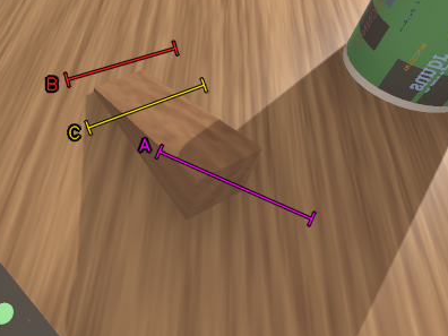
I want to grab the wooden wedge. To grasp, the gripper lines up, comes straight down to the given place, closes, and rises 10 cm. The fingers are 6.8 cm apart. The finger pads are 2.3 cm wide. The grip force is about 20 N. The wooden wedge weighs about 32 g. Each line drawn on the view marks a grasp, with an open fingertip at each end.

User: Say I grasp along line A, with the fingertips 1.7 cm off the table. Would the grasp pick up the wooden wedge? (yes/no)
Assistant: no
